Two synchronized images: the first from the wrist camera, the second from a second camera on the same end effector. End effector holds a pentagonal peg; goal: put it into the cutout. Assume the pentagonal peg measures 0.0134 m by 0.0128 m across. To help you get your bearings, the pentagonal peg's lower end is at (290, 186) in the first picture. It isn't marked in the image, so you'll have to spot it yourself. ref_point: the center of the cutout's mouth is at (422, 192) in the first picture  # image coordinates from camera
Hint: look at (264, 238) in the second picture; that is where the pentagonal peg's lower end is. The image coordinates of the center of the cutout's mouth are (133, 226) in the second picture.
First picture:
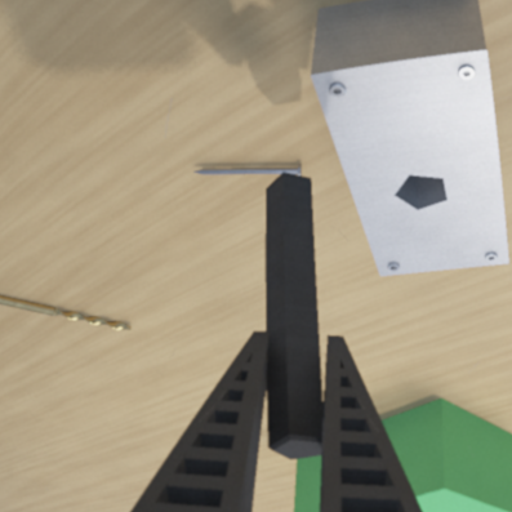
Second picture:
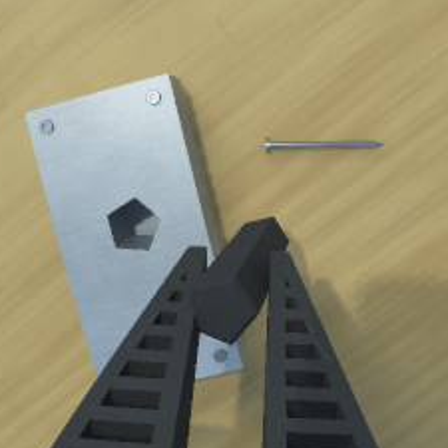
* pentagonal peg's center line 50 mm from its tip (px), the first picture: (294, 337)
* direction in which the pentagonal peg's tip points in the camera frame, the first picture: [-0.08, -0.86, 0.51]
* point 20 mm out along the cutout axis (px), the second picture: (121, 236)
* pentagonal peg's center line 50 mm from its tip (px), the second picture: (241, 277)
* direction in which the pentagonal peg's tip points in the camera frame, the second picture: [0.03, -0.20, 0.98]
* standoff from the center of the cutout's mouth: 2.3 mm
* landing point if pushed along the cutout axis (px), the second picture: (264, 237)
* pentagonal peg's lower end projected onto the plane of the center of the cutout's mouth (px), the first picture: (291, 180)

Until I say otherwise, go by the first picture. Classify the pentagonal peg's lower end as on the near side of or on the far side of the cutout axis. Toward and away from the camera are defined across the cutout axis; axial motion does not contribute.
near side

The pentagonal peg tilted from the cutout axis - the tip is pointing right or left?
left

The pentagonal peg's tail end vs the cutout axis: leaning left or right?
right

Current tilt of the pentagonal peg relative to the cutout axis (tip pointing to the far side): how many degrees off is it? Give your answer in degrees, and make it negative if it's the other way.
1.3

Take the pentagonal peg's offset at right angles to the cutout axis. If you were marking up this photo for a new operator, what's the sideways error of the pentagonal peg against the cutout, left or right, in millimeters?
Left, 37.4 mm

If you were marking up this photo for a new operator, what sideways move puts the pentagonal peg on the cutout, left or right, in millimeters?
Right, 37.4 mm

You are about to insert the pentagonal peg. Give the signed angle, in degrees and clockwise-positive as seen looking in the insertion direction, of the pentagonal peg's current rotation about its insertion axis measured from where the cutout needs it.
+17.3°

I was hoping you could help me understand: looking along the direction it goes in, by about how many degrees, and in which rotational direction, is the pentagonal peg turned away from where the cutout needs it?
17.3° clockwise

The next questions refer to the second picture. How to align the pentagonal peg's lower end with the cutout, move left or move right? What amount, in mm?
left, 37.4 mm

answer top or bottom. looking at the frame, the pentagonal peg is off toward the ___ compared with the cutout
bottom

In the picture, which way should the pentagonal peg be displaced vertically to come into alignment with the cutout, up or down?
Up

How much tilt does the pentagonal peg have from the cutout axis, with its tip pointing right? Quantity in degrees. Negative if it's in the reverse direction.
5.7

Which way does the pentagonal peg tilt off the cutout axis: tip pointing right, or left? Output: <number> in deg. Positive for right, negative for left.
5.7
